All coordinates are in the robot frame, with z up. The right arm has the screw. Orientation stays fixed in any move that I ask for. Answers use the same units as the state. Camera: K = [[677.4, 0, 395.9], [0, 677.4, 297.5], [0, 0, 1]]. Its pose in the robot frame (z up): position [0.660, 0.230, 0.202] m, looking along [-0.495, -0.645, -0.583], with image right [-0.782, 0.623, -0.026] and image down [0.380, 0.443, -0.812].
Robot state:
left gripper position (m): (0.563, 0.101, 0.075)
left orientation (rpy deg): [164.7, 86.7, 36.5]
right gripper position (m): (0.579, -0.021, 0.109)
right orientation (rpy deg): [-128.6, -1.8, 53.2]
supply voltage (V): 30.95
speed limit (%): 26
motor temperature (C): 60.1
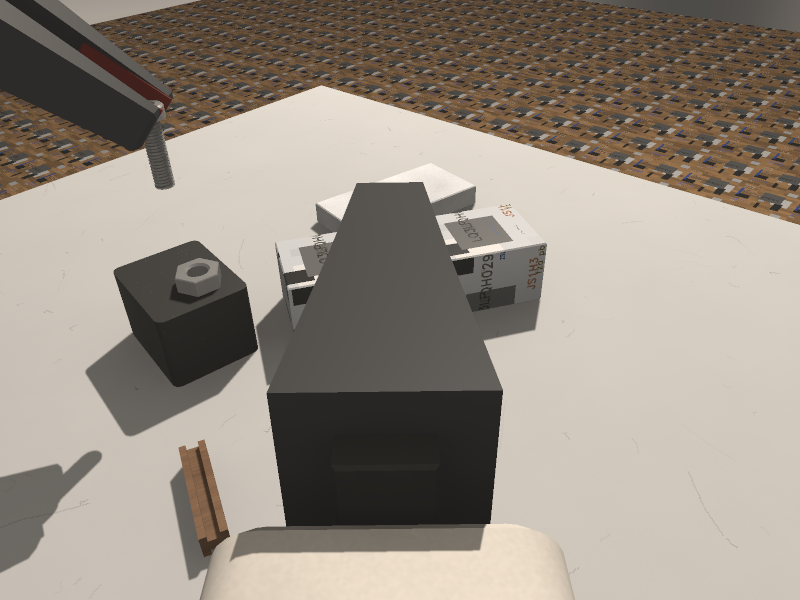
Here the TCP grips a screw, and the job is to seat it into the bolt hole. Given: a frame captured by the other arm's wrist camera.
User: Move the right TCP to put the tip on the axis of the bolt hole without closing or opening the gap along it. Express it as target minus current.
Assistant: (-0.004, 0.003, 0.000)
